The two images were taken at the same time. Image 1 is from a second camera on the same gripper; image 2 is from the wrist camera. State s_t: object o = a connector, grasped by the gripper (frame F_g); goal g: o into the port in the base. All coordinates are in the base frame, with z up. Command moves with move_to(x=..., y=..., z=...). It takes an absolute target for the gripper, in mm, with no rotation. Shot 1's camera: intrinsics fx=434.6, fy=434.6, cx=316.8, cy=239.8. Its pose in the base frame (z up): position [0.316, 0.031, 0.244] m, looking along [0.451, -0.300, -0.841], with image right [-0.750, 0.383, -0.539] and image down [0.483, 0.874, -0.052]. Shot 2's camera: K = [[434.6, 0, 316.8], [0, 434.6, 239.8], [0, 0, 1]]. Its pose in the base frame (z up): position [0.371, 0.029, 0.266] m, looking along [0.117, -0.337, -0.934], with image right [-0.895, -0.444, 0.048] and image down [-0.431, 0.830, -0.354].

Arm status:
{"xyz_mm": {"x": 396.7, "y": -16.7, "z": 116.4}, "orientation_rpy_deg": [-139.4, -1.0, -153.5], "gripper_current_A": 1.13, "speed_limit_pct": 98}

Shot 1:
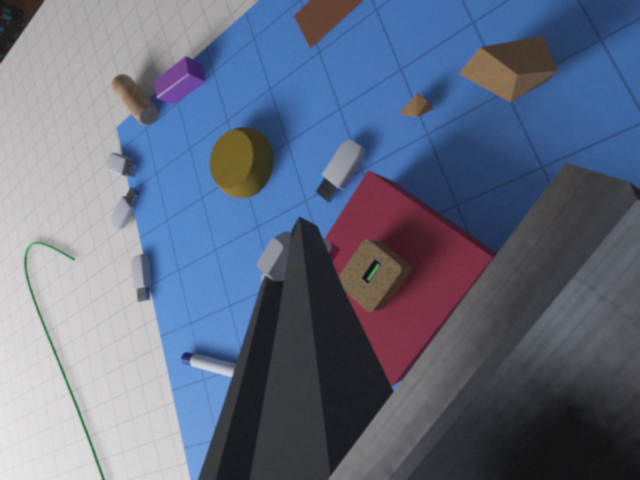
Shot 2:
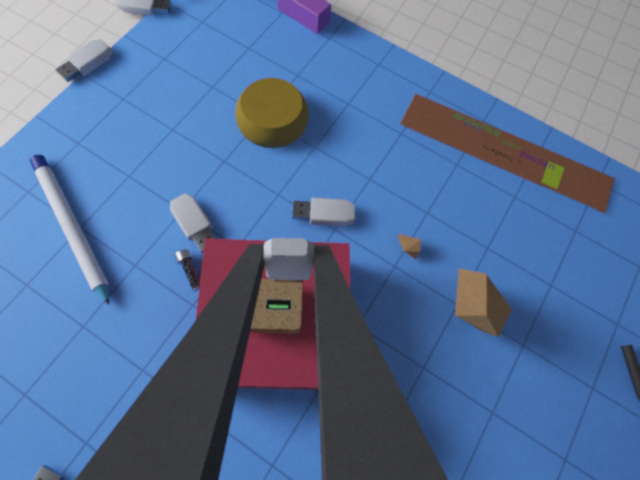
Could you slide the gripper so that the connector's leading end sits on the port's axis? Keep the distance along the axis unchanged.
move_to(x=400.8, y=-12.2, z=116.4)

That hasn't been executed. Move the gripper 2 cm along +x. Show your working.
Now at {"x": 396.7, "y": -16.7, "z": 116.4}
Move by {"x": 20.0, "y": 0.0, "z": 0.0}
x: 396.7 + 20.0 = 416.7
y: -16.7 + 0.0 = -16.7
z: 116.4 + 0.0 = 116.4
=> move_to(x=416.7, y=-16.7, z=116.4)
